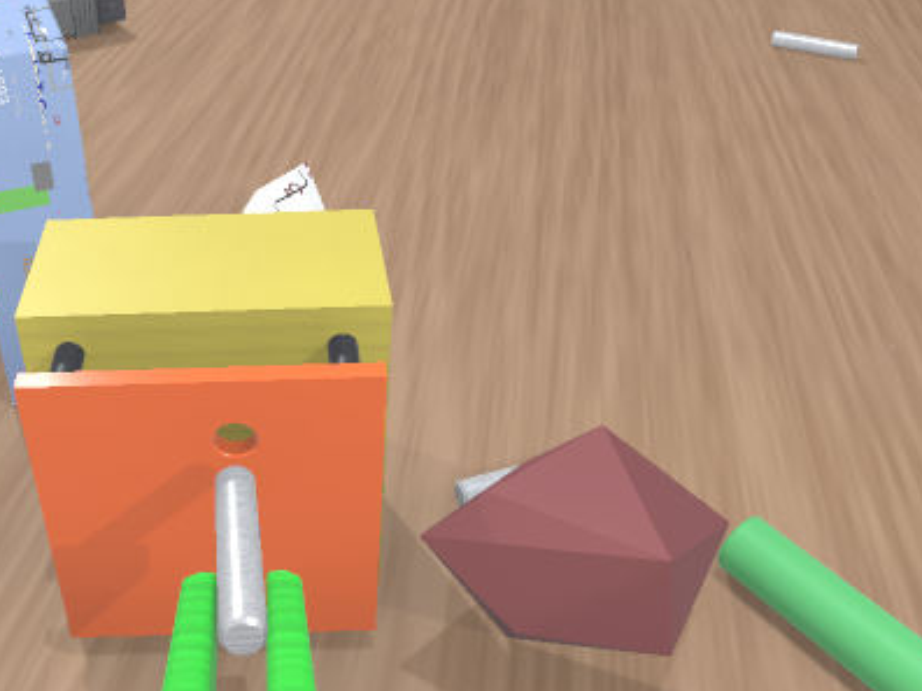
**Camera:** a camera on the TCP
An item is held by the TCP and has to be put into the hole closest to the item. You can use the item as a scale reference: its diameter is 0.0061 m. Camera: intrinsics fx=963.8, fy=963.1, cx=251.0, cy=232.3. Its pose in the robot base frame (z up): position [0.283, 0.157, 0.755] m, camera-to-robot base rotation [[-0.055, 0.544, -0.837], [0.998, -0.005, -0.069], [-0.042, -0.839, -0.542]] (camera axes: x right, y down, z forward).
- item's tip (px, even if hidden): [234, 480]
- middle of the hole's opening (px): [235, 440]
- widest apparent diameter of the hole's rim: 43 px
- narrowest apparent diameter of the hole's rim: 31 px
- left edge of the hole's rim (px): [213, 440]
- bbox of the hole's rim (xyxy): [213, 424, 256, 456]
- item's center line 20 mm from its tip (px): [239, 573]
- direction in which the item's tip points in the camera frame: [-0.05, -0.37, 0.93]
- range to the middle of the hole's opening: 15.4 cm
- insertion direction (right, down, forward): [0.00, -0.54, 0.84]
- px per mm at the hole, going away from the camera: 4.6
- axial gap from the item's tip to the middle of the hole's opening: 6.8 mm
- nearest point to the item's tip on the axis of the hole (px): [234, 473]
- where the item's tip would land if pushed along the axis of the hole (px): [235, 447]
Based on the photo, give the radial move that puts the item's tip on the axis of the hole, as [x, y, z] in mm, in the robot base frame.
[0.0, 0.0, 1.5]
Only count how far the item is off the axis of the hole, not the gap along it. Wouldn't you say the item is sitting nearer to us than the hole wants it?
No
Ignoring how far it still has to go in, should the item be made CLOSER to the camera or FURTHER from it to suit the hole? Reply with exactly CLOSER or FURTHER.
CLOSER
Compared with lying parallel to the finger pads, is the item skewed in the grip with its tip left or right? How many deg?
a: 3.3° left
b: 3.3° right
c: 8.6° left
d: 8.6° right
a
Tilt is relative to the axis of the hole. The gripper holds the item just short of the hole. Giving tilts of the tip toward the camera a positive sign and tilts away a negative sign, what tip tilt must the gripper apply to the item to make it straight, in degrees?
+10.9°
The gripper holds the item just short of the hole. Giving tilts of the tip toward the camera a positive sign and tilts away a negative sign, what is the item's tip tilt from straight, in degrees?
-10.9°
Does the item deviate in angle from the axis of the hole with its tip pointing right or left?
left
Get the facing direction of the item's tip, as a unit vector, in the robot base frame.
[-0.98, -0.11, -0.19]
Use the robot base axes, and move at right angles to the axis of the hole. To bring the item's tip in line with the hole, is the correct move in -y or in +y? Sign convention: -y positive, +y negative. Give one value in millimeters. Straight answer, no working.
0.0
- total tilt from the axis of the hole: 11.2°
